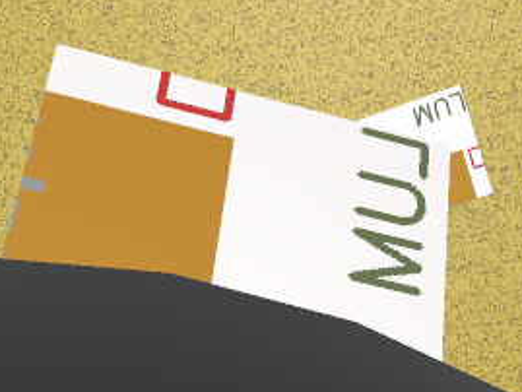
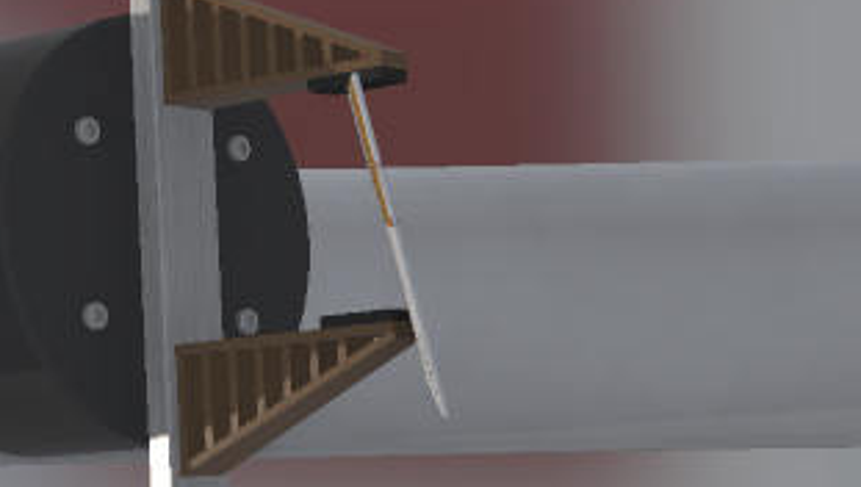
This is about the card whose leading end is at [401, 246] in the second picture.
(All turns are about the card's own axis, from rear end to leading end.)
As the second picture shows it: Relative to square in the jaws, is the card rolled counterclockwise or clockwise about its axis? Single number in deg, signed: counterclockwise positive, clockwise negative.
12
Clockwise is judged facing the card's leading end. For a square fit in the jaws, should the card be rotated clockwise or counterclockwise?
clockwise
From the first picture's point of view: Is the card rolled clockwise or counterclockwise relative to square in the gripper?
clockwise
